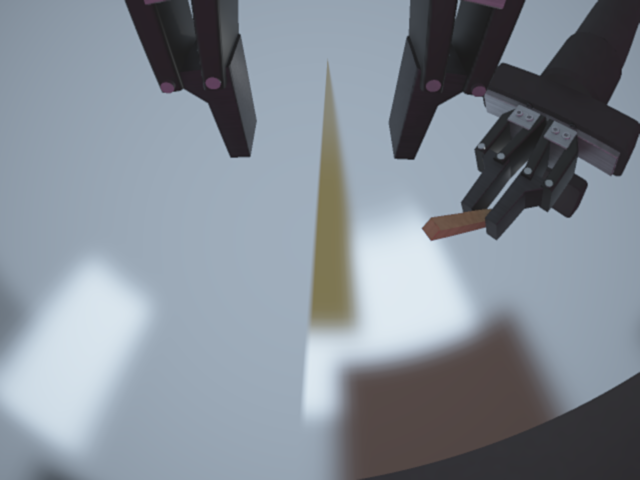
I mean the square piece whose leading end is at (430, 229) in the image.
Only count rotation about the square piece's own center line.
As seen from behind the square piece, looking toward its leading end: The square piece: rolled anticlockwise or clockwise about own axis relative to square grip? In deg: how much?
anticlockwise, 19°
